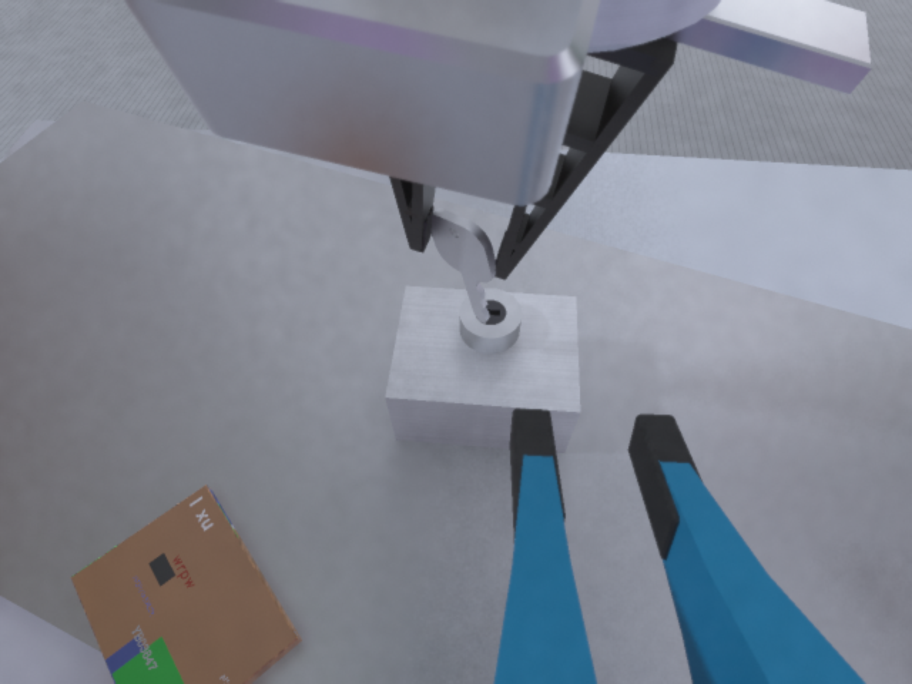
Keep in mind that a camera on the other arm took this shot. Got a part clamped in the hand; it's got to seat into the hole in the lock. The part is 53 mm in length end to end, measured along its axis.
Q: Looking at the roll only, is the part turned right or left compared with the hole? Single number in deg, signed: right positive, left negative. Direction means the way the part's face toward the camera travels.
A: -36
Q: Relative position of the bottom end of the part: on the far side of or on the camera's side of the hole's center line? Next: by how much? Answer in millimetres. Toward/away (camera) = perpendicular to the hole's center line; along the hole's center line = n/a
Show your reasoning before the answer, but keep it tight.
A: Tip at (484, 320), hole at (490, 312)
Gap along the axis ≈ 11.4 mm
Pushed straight in, it lands at (483, 336)
Its miss has a component of 24.7 px towards the camera
Scale that way ≈ 1.96 px/mm
Offset = 24.7 / 1.96 = 12.6 mm
Answer: 12.6 mm to the camera's side
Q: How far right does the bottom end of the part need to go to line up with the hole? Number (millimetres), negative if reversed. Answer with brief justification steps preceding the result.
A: Tip at (484, 320), hole at (490, 312)
Gap along the axis ≈ 11.4 mm
Pushed straight in, it lands at (483, 336)
Its miss has a component of 5.8 px left
Scale that way ≈ 2.42 px/mm
Offset = 5.8 / 2.42 = 2.4 mm
Answer: 2.4
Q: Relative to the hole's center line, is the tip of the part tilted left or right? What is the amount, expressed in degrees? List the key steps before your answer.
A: Tip at (484, 320)
50 mm back along its center line: (456, 225)
If it were straight, that would be at (489, 226)
The difference has a component of 32.7 px left
At about 3.16 px/mm, that's 32.7 / 3.16 = 10.3 mm
Its tail end leans asin(10.3 / 50) = 12° that way, so its tip points right
Answer: 12° right
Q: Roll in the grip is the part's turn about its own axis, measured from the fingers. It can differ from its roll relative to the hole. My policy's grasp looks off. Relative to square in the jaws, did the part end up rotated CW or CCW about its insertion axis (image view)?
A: CW
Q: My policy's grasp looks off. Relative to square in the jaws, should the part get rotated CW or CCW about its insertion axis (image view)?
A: CCW
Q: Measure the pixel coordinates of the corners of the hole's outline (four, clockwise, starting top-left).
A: (481, 309), (500, 310), (499, 315), (481, 314)
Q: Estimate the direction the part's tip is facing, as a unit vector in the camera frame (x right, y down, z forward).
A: [0.22, 0.57, 0.79]
